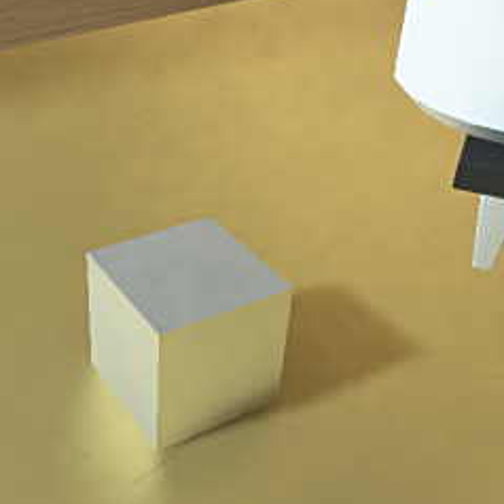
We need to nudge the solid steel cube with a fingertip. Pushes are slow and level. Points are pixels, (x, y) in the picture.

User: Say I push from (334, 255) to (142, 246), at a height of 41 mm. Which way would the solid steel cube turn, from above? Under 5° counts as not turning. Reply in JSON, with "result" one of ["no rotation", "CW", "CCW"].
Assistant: {"result": "CCW"}
